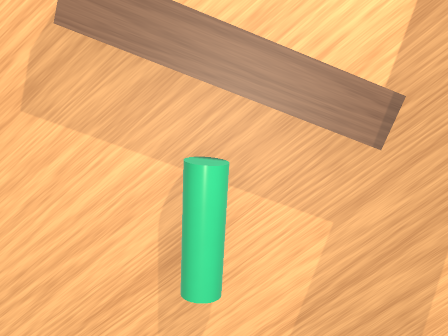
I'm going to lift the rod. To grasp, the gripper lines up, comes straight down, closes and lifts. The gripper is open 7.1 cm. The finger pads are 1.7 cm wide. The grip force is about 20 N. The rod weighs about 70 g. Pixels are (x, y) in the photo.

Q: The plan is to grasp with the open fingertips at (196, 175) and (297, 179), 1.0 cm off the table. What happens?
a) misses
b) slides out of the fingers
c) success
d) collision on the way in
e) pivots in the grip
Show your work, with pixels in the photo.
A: Way in: a finger hits the rod at (193, 193).
Answer: d
